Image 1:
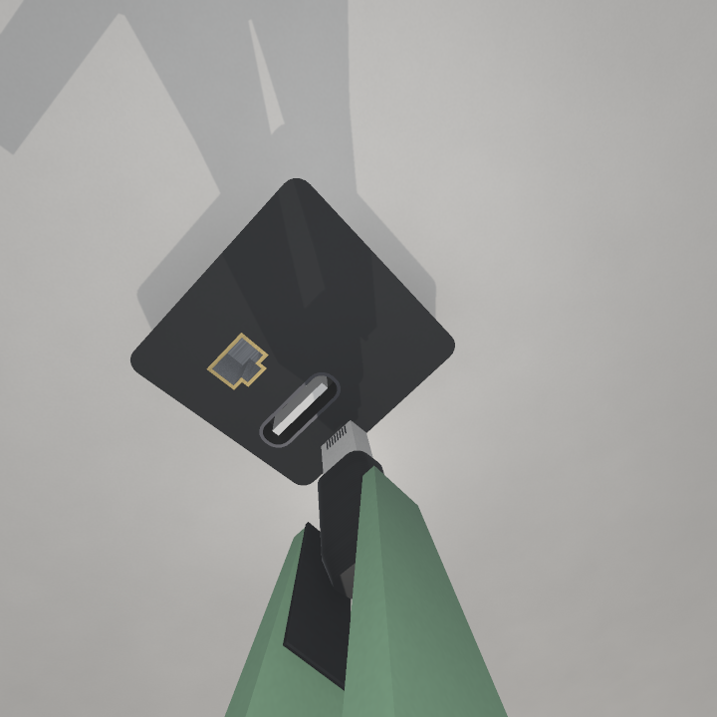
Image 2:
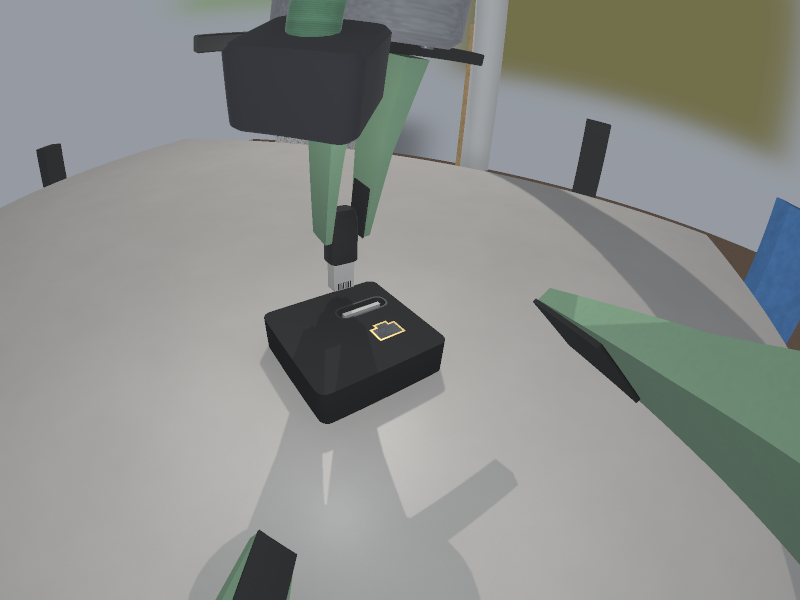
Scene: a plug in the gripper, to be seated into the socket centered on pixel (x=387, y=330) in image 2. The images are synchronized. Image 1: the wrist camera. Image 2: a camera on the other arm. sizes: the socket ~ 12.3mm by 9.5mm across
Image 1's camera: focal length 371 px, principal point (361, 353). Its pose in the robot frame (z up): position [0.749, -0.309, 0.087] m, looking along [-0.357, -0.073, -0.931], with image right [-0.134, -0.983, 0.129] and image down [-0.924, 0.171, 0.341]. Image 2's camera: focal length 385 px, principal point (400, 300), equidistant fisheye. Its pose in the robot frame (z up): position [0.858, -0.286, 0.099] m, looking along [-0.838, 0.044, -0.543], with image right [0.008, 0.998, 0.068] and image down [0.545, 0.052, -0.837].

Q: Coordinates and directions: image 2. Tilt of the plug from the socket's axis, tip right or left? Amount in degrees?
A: 0 degrees
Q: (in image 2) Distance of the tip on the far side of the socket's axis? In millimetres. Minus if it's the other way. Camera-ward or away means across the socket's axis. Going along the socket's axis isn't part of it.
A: +27.4
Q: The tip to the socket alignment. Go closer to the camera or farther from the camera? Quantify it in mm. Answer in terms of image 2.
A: closer, 27.4 mm
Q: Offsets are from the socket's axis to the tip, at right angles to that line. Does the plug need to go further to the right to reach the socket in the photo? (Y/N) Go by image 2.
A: Y
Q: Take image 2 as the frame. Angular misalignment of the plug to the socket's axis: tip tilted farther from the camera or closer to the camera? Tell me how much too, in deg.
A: closer, 4 degrees
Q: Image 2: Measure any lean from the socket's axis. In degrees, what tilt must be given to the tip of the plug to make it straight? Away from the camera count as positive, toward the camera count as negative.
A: +4°
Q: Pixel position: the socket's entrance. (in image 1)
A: (237, 361)
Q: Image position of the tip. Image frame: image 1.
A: (343, 439)
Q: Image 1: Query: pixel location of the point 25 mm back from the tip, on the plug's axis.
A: (355, 507)
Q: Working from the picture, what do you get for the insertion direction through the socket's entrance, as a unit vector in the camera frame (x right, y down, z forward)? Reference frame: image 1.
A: [-0.13, -0.34, 0.93]
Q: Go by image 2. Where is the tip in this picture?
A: (341, 286)
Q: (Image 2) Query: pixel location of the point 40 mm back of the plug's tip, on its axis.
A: (340, 211)
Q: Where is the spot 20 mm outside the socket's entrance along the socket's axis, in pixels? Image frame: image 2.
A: (389, 294)
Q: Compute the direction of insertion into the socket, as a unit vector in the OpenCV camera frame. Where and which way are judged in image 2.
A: [-0.07, 0.84, 0.54]
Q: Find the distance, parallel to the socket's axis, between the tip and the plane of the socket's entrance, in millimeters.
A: 6.7 mm
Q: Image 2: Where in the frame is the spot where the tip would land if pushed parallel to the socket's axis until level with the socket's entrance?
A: (341, 297)
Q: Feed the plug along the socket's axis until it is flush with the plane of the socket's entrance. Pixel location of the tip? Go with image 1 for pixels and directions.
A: (341, 426)
